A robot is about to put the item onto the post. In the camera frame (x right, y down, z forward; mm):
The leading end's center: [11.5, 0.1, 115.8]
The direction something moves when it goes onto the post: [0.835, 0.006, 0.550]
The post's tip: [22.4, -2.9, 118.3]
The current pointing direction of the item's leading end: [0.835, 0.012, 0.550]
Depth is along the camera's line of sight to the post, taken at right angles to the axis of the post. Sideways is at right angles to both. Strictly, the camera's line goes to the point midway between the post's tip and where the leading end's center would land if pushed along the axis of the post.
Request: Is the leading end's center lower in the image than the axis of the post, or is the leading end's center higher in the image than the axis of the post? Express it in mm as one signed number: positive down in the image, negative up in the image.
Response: 3.1
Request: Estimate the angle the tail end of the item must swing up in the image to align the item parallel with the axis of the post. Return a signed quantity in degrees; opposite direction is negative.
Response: 0
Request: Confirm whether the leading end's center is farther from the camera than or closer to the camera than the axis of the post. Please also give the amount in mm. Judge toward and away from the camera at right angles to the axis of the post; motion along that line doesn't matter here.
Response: 3.8 mm farther
